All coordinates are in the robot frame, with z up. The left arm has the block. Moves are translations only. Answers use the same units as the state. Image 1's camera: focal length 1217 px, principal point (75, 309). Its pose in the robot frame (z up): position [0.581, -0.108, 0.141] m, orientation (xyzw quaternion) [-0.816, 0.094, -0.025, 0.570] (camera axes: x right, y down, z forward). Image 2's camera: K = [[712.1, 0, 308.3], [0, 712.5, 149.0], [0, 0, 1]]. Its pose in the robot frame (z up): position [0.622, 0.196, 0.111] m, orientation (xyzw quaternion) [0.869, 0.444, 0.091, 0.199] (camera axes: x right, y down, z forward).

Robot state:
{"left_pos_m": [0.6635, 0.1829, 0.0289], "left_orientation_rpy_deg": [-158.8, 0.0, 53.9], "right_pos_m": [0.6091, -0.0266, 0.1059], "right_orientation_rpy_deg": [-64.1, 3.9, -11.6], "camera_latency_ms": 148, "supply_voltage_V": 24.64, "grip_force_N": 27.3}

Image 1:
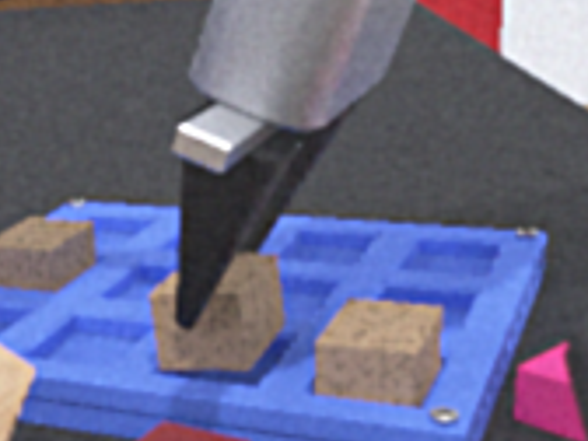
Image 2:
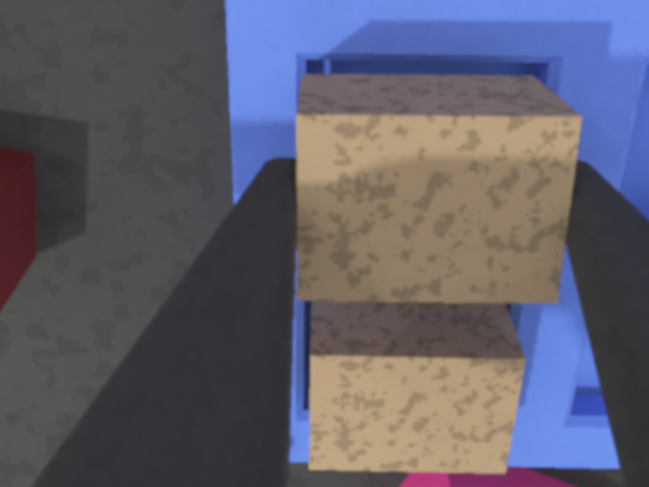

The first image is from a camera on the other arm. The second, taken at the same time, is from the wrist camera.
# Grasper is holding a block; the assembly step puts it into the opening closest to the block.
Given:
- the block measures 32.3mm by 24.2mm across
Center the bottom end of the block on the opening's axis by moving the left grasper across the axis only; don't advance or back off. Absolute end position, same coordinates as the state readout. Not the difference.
[0.6646, 0.1841, 0.0289]

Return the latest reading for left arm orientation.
[-158.8, 0.0, 53.9]

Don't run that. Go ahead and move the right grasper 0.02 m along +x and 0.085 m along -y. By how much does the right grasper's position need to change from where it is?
[0.0200, -0.0850, 0.0000]
